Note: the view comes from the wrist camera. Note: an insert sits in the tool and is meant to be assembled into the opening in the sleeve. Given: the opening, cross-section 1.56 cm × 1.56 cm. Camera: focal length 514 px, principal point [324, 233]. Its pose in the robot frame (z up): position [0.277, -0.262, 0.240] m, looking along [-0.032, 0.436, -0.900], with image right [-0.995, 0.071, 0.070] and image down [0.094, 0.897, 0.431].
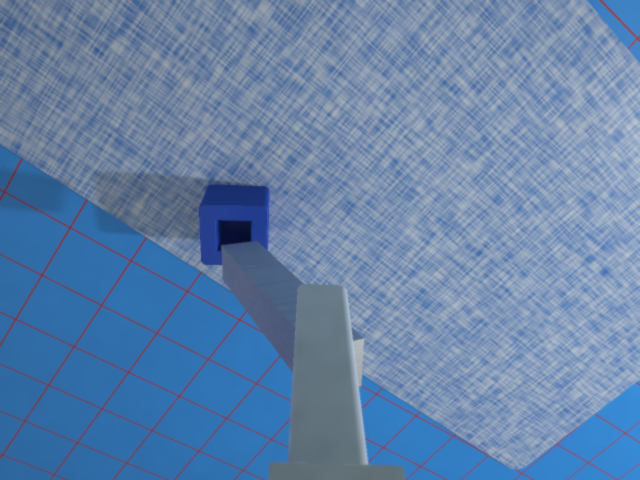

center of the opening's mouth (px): [233, 236]
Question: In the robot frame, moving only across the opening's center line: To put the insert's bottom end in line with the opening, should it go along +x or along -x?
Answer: +x
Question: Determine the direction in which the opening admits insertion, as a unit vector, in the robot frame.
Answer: [0.00, 0.00, -1.00]
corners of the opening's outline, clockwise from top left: [216, 220], [251, 221], [251, 252], [216, 251]
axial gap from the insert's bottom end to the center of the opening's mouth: 22.0 mm
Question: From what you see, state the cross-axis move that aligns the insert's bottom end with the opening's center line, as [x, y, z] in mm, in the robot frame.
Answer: [4.3, -0.7, 0.0]
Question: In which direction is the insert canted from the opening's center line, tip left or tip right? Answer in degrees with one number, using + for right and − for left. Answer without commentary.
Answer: -20
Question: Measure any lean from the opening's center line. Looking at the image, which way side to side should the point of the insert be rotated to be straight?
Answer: Right
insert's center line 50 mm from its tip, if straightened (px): [228, 332]
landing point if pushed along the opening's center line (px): [243, 237]
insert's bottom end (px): [239, 260]
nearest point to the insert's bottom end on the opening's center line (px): [229, 259]
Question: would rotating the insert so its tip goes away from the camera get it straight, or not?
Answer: no
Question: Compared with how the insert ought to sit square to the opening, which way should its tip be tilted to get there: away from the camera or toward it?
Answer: Toward it
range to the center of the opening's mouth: 23.8 cm
